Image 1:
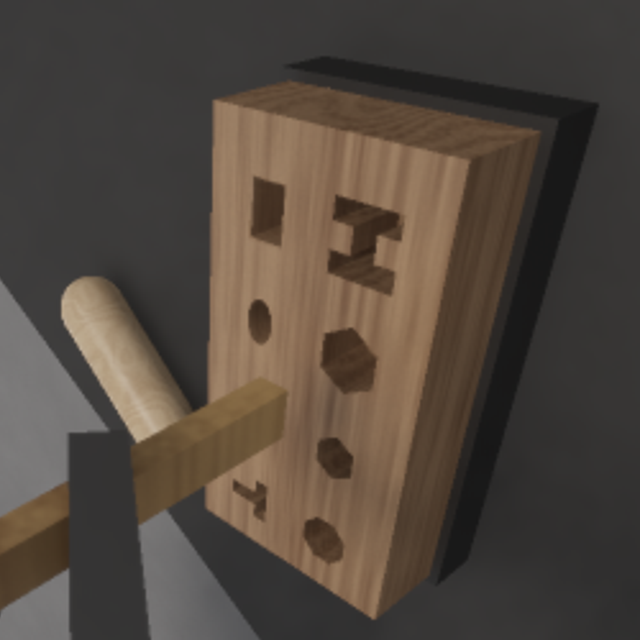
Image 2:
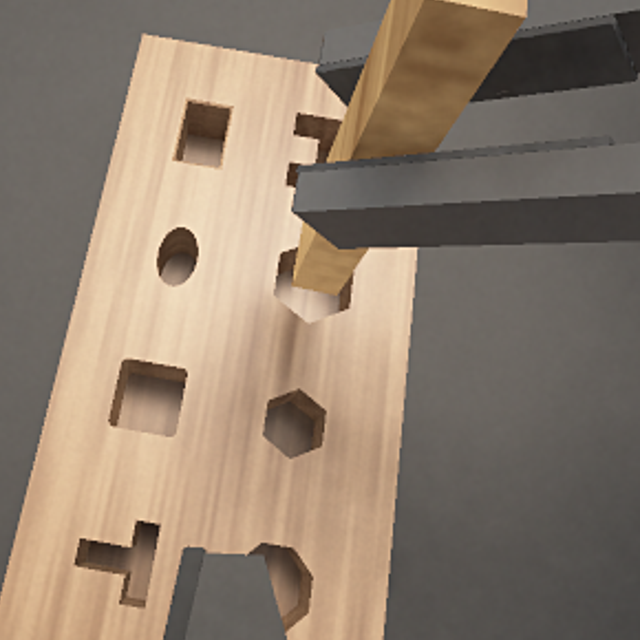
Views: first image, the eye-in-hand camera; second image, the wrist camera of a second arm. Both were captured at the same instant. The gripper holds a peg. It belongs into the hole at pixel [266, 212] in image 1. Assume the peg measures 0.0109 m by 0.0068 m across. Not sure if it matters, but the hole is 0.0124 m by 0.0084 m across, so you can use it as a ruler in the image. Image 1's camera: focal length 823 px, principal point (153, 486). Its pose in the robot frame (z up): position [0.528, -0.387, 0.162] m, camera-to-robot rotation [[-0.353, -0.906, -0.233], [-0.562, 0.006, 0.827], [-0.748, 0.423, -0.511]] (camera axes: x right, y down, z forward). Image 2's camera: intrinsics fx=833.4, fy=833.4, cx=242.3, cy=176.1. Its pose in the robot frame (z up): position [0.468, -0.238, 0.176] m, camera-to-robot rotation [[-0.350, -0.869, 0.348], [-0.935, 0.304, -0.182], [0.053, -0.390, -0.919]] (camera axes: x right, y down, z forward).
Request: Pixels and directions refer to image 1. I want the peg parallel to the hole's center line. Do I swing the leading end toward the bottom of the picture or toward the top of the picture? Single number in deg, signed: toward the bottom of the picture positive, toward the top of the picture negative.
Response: 1
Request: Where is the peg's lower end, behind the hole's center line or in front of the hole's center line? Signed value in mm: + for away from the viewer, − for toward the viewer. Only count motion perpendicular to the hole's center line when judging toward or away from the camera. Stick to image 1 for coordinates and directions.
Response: -2.1
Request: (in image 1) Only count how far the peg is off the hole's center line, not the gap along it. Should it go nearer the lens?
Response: No
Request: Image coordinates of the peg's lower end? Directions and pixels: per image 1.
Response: (271, 407)
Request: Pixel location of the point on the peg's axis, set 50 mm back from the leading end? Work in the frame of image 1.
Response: (66, 525)
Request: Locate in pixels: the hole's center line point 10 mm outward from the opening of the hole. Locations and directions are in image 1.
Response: (231, 225)
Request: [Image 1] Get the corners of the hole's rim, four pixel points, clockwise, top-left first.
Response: (252, 177), (284, 186), (279, 248), (249, 237)
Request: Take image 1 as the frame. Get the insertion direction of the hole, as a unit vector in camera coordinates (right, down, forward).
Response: [0.75, -0.42, 0.51]
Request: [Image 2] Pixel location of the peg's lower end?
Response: (319, 256)
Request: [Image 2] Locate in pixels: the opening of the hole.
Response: (203, 133)
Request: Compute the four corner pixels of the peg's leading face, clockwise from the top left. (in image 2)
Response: (303, 218), (347, 227), (336, 295), (291, 286)
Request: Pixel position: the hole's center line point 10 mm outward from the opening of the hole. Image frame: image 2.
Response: (203, 108)
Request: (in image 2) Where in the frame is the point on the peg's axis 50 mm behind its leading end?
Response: (401, 98)
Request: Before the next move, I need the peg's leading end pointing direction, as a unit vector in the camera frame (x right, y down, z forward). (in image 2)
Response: [-0.07, 0.39, 0.92]
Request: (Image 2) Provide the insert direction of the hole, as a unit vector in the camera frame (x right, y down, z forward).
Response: [-0.05, 0.39, 0.92]
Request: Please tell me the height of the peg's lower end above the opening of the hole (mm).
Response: 20.8 mm
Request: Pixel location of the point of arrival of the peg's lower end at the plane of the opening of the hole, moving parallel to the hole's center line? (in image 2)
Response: (303, 292)
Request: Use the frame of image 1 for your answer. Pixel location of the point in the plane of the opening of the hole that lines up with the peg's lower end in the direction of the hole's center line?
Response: (340, 369)
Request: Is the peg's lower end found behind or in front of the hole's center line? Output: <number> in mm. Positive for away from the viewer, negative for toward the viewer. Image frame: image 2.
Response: -26.8
